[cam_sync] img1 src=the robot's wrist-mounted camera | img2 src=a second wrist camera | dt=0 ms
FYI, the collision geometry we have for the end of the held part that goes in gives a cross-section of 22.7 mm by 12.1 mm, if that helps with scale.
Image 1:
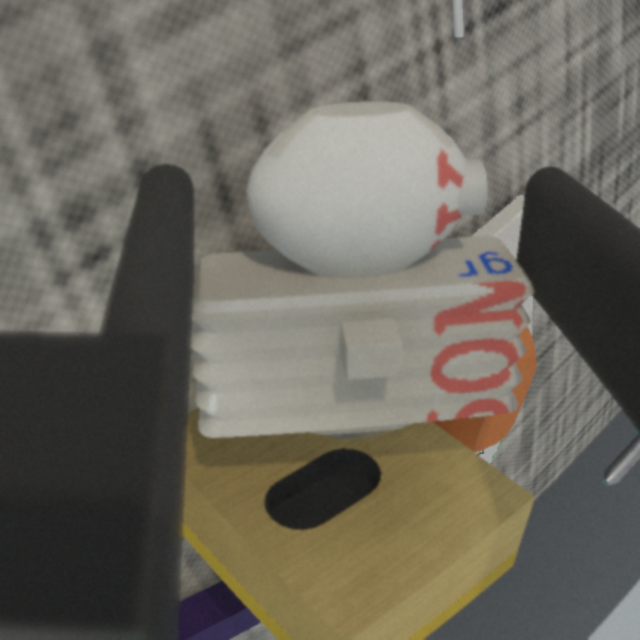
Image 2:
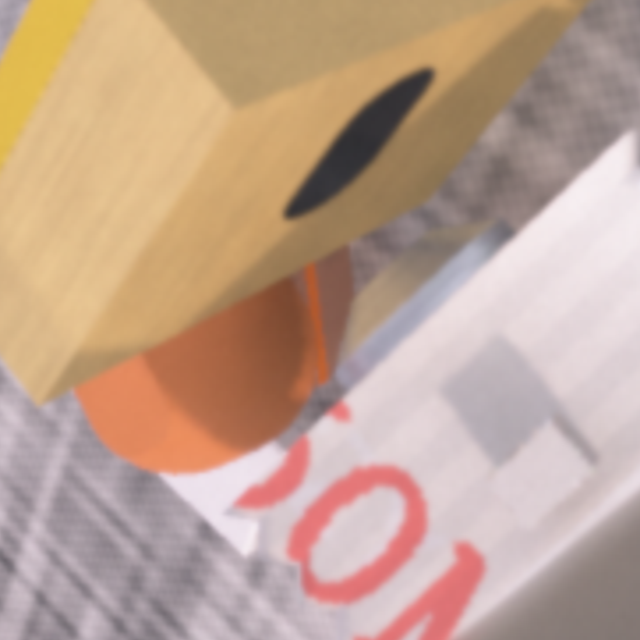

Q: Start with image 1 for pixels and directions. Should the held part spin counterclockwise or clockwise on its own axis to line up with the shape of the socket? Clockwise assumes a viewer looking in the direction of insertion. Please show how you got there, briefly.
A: Across its tip, its midline runs from (326, 430) to (385, 425)
Matched to the socket, that would run from (334, 440) to (378, 415)
So it's rolled about 35° clockwise
Final answer: counterclockwise

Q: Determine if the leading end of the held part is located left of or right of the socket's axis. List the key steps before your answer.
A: Tip at (356, 427), socket at (323, 487)
Gap along the axis ≈ 10.4 mm
Pushed straight in, it lands at (353, 467)
Its miss has a component of 27.7 px right
Scale that way ≈ 5.52 px/mm
Offset = 27.7 / 5.52 = 5.0 mm
Final answer: right

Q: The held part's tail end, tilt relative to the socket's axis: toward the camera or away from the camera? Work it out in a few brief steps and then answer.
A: If it were straight, the held part would be seen about 45° from end-on
It's seen about 50° from end-on
Its tail end leans 50 - 45 = 5° away from the camera, so its tip points toward the camera
Final answer: away

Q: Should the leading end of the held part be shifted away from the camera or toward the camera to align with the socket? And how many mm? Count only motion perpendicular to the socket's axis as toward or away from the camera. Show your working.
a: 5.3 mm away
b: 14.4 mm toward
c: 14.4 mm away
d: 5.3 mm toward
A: Image 1: tip at (356, 427), socket at (323, 487)
Image 2: tip at (392, 265), socket at (358, 145)
Let g be the gap along the axis, d the offset away from image 1's camera, and s the offset to the right in image 1
s ≈ 5.0 mm
In image 1 it looks 10.7 mm out along the axis: 0.66 g + 0.75 d - 0.02 s = 10.7
In image 2 it looks 11.4 mm out along the axis: 0.97 g + 0.26 d = 11.4
Solving: g = 10.3 mm, d = 5.3 mm
Final answer: d
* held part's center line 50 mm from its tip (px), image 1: (360, 158)
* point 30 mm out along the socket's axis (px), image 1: (330, 360)
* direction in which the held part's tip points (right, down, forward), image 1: [0.07, 0.91, 0.41]
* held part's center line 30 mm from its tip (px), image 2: (595, 493)
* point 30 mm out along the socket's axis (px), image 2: (555, 380)
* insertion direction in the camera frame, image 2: [-0.66, -0.73, 0.19]
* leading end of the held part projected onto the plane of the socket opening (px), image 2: (328, 188)
